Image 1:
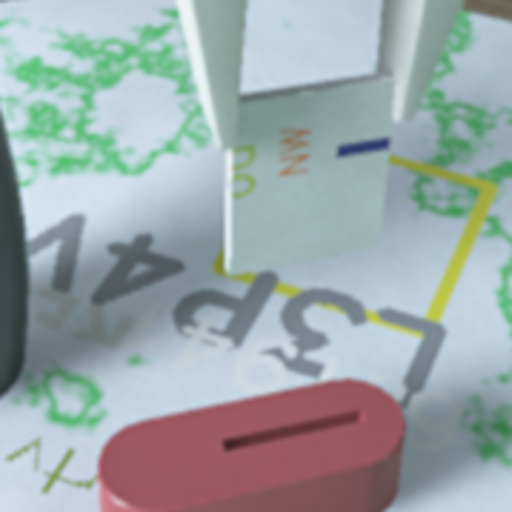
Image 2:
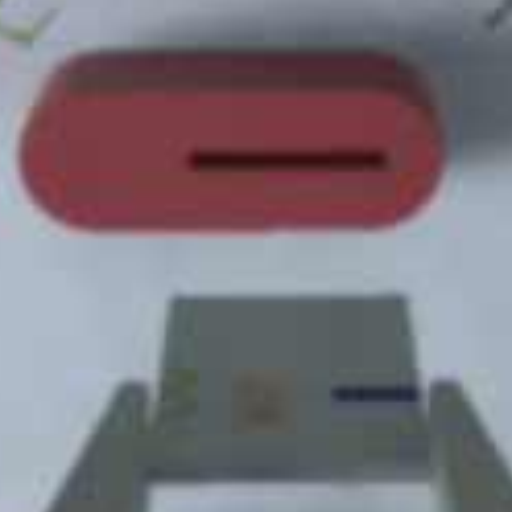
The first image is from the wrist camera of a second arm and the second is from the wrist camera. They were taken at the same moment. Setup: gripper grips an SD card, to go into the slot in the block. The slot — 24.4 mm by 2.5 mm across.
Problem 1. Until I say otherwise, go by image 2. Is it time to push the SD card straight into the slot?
Yes. It's lined up and straight, so push it straight in.
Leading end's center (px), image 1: (303, 257)
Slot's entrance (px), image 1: (294, 430)
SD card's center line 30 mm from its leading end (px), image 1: (312, 97)
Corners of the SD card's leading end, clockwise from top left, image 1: (225, 267), (375, 239), (380, 248), (229, 276)
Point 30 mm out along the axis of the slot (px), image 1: (301, 298)
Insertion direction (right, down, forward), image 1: [-0.03, 0.84, 0.54]
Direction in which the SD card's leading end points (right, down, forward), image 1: [-0.03, 0.84, 0.54]
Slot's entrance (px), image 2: (288, 160)
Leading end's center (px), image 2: (288, 302)
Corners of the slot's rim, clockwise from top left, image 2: (187, 151), (388, 150), (388, 169), (188, 170)
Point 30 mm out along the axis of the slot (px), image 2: (288, 267)
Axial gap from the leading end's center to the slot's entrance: 38 mm
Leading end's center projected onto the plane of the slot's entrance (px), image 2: (287, 159)
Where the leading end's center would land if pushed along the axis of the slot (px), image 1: (293, 429)
